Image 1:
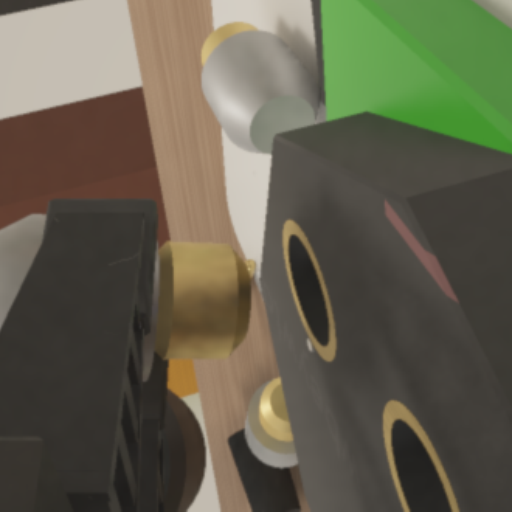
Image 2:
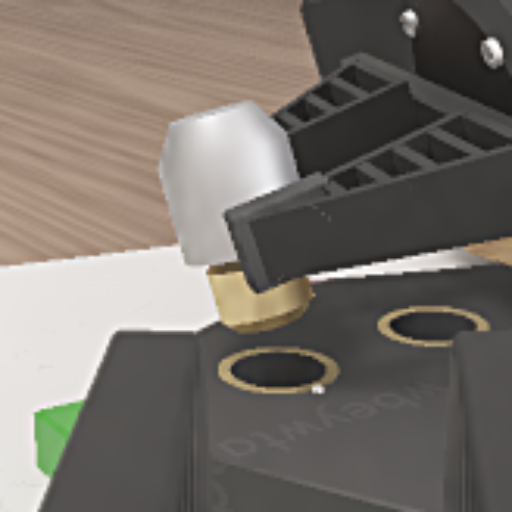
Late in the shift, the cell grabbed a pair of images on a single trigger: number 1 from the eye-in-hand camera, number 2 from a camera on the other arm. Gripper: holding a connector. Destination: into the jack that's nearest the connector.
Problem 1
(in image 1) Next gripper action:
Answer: Tilt the connector's rear end 17° toward the bottom of the picture and 5° further from the camera, pivoting on its leading end. Move the connector 1.1 mm toward the bottom of the picture and 1.6 mm nearer to the camera. Then guide it straight in.

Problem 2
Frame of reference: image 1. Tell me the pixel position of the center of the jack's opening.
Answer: (308, 289)

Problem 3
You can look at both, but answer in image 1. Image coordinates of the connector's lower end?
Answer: (242, 301)

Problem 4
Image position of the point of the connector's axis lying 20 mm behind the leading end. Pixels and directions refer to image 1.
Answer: (105, 298)

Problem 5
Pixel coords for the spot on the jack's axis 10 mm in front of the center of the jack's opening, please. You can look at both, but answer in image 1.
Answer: (244, 308)

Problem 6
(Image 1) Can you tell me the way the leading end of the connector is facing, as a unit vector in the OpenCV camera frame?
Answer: [0.97, 0.06, 0.22]

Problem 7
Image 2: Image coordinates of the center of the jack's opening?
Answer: (278, 369)

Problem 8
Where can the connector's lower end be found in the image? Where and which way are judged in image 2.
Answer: (270, 321)

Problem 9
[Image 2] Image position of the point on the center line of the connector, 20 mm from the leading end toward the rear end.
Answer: (239, 212)

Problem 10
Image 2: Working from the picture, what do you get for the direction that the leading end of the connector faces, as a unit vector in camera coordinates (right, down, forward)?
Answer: [0.26, 0.96, -0.01]

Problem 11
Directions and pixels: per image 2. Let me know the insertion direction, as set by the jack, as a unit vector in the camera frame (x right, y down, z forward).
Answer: [-0.01, 0.99, 0.11]

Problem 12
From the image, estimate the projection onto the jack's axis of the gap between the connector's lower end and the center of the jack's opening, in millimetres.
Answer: 9.7

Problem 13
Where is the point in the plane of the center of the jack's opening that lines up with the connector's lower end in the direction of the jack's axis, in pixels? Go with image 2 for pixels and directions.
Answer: (270, 372)

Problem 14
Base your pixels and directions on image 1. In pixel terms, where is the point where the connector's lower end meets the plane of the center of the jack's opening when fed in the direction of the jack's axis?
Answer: (303, 283)
